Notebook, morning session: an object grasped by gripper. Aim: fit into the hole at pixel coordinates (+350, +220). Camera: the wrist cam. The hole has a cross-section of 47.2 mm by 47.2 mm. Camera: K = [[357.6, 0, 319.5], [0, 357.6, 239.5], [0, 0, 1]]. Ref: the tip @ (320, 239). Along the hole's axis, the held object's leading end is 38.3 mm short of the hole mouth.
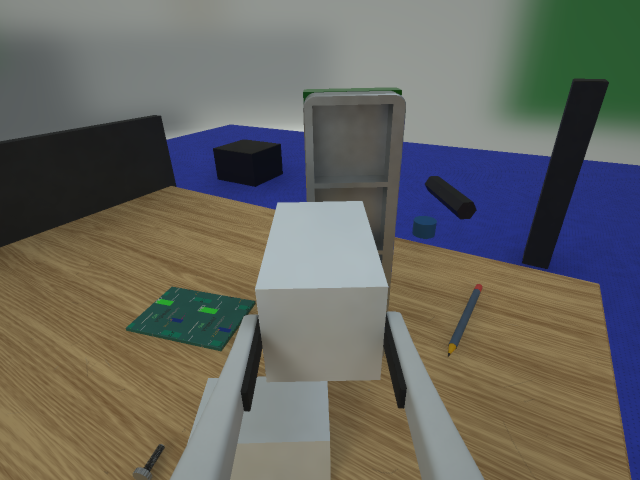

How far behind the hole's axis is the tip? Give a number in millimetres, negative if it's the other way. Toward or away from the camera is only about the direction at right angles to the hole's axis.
-8.5

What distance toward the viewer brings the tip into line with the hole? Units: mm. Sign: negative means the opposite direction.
-8.5

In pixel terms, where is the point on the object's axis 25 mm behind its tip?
(321, 262)

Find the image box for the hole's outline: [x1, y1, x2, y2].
[314, 187, 387, 251]

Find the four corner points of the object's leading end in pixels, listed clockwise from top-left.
(277, 202), (362, 200), (359, 272), (283, 273)

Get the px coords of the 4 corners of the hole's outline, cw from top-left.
(314, 188), (387, 187), (382, 250), (316, 251)

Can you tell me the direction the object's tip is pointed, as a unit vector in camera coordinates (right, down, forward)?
[-0.01, -0.47, 0.88]

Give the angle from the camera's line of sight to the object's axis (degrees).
28

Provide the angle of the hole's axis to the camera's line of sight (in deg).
25

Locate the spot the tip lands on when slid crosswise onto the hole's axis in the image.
(355, 248)

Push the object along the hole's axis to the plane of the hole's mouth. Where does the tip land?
(320, 212)
